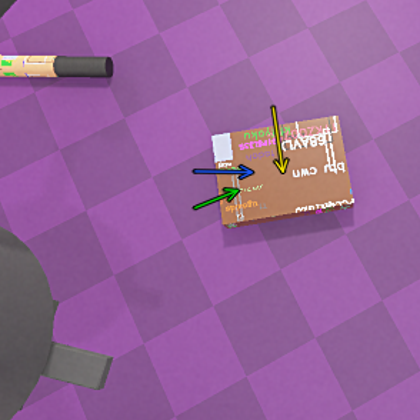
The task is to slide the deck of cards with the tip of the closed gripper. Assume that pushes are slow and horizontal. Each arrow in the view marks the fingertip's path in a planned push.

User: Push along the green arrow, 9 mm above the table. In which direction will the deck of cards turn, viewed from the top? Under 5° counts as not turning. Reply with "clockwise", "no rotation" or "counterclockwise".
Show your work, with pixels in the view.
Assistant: The push goes from (194, 208) to (237, 190).
In the view, it goes mostly right.
The center of mass is at (283, 171).
The push's line passes through the center of mass.
Pushing right, through the center of mass, slides it with almost no turn.
Answer: no rotation
